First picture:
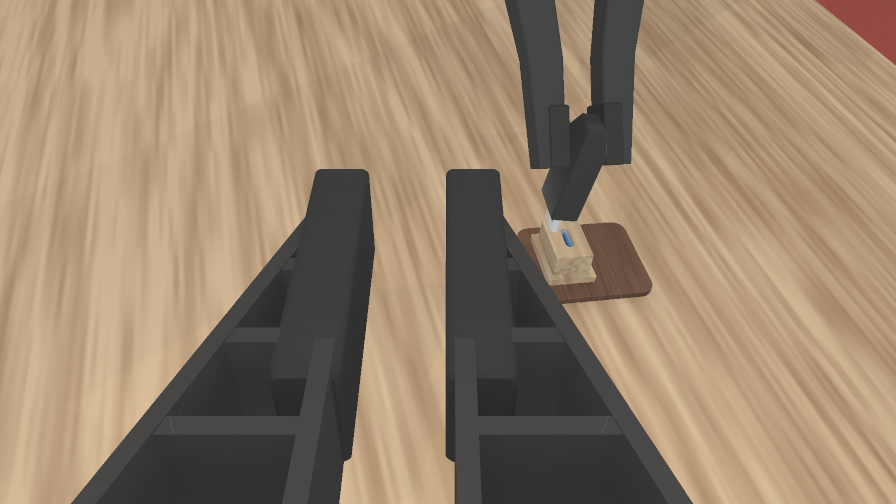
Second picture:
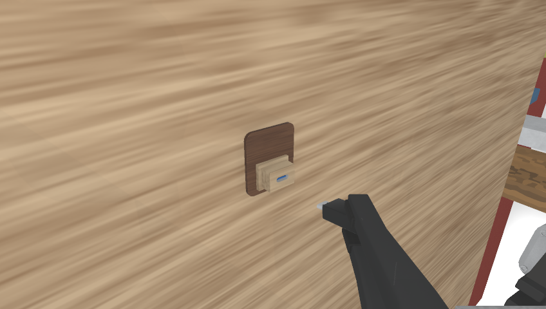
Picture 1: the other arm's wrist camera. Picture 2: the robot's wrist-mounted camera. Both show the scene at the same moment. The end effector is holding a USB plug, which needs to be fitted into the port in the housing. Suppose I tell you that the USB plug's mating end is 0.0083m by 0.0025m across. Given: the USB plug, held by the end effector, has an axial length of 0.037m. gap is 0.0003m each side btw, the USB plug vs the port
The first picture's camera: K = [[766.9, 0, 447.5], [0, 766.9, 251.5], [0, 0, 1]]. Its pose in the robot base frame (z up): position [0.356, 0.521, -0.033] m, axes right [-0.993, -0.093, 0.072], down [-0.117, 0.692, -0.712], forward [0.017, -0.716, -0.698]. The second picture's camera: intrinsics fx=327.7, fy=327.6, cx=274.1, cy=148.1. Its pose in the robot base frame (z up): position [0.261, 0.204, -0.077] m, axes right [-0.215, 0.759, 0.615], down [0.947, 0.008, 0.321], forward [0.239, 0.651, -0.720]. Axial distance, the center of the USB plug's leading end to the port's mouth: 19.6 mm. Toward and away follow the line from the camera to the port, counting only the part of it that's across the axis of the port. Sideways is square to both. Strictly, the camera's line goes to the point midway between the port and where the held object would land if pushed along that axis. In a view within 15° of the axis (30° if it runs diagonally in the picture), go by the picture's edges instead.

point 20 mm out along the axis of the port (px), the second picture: (306,192)
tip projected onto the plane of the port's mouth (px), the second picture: (298,190)

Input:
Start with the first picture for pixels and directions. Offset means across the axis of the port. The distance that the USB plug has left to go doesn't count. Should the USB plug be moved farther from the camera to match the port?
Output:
Yes

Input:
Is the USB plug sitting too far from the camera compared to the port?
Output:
No
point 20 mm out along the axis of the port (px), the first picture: (578,191)
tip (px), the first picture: (551,223)
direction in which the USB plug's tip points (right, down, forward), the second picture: [-0.62, -0.18, 0.77]

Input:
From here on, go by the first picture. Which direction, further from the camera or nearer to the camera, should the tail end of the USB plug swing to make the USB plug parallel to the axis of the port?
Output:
nearer
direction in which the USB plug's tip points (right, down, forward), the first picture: [-0.22, 0.71, 0.67]
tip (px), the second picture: (321,204)
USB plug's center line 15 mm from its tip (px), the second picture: (341,212)
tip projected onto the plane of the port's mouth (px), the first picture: (540,268)

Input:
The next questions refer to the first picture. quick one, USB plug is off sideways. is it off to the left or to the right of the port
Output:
to the left
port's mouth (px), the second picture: (282,178)
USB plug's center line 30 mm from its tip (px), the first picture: (585,142)
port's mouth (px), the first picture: (567,237)

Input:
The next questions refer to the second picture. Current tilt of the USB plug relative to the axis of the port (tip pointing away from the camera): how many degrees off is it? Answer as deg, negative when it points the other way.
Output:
5
